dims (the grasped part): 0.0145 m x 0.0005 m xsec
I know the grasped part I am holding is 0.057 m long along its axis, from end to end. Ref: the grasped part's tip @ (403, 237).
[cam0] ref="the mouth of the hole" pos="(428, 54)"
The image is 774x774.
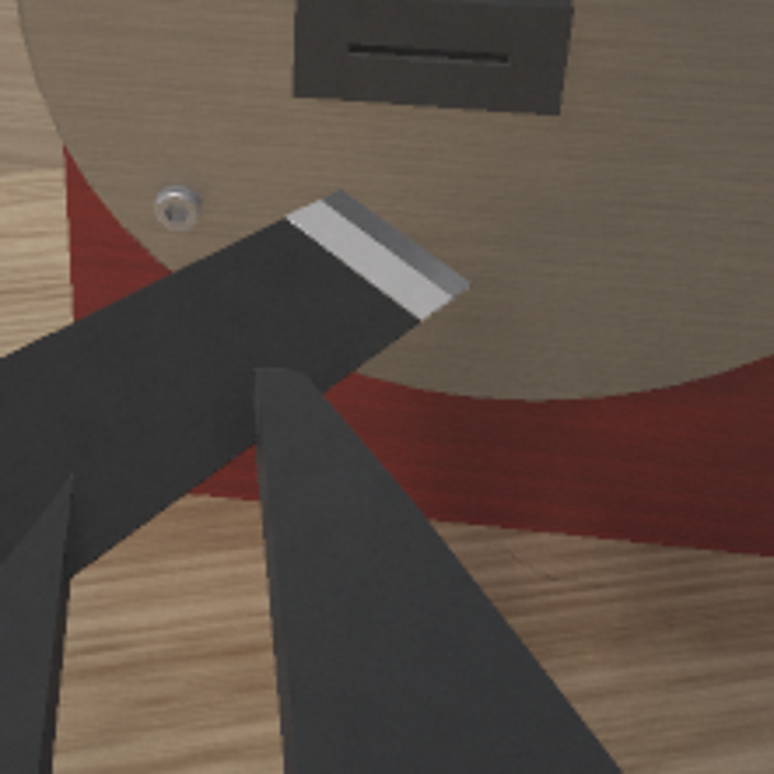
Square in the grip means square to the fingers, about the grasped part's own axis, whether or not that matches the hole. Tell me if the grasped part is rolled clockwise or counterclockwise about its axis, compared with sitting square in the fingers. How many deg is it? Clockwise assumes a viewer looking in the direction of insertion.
clockwise, 25 degrees

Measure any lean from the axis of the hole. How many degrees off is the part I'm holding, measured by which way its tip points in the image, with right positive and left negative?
26°

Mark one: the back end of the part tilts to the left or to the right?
left

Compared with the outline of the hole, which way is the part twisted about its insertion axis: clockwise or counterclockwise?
It's twisted clockwise.

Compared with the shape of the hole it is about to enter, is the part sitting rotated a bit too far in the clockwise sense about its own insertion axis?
Yes

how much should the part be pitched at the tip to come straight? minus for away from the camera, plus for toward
+20°

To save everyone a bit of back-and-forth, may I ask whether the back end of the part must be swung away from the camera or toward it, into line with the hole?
Away

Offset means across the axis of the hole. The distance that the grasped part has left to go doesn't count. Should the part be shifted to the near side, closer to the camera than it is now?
Yes

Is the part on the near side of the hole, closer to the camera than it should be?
No

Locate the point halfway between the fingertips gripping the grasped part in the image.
(170, 393)

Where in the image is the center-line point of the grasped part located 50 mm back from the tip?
(31, 459)

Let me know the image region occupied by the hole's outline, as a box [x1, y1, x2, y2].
[349, 45, 509, 64]

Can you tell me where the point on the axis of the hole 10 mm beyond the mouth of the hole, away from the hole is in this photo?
(430, 111)

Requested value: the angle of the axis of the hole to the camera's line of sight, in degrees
30 degrees

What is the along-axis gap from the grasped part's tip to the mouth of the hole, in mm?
13.5 mm

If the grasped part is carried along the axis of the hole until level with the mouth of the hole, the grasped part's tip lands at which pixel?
(403, 152)
